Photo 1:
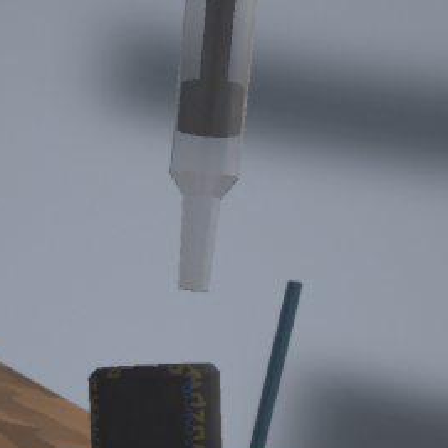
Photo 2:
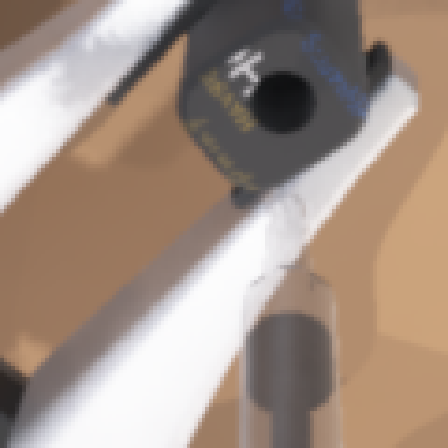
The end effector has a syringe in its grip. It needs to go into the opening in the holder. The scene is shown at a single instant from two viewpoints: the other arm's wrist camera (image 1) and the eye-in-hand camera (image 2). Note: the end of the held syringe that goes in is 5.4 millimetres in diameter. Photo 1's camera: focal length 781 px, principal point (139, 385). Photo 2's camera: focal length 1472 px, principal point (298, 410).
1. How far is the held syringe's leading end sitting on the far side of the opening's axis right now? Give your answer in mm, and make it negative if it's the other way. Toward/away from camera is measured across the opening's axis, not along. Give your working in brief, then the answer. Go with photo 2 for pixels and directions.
Photo 2: tip at (286, 207), opening at (282, 102)
Photo 1: tip at (192, 290), opening at (156, 365)
Let g be the gap along the axis, d the offset away from photo 2's camera, and s the offset to the right in photo 2
s ≈ 0.6 mm
In photo 2 it looks 11.5 mm out along the axis: 0.42 g + 0.91 d = 11.5
In photo 1 it looks 10.6 mm out along the axis: 1.0 g - 0.01 d + 0.01 s = 10.6
Solving: g = 10.7 mm, d = 7.7 mm
=> 7.7
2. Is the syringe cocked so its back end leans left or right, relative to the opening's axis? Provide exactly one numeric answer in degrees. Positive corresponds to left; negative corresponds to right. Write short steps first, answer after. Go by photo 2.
Tip at (286, 207)
30 mm back along its center line: (290, 399)
If it were straight, that would be at (284, 360)
The difference has a component of 6.9 px right
At about 10.31 px/mm, that's 6.9 / 10.31 = 0.7 mm
Its back end leans asin(0.7 / 30) = 1° that way, so its tip points left
=> -1
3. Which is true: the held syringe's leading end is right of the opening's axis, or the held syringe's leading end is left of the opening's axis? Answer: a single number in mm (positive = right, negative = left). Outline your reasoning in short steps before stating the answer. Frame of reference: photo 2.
Tip at (286, 207), opening at (282, 102)
Gap along the axis ≈ 10.7 mm
Pushed straight in, it lands at (286, 163)
Its miss has a component of 5.4 px right
Scale that way ≈ 8.59 px/mm
Offset = 5.4 / 8.59 = 0.6 mm
=> 0.6
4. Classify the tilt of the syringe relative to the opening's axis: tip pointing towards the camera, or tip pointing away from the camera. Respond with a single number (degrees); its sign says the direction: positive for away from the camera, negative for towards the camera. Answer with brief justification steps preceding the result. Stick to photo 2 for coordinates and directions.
Tip at (286, 207)
30 mm back along its center line: (290, 399)
If it were straight, that would be at (284, 360)
The difference has a component of 41.8 px away from the camera
At about 8.39 px/mm, that's 41.8 / 8.39 = 5.0 mm
Its back end leans asin(5.0 / 30) = 10° that way, so its tip points towards the camera
=> -10
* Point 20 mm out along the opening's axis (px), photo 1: (151, 232)
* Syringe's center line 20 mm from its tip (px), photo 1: (206, 146)
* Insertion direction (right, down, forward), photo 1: [0.04, 1.00, 0.05]
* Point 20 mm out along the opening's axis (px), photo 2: (280, 185)
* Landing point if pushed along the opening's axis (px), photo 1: (195, 364)
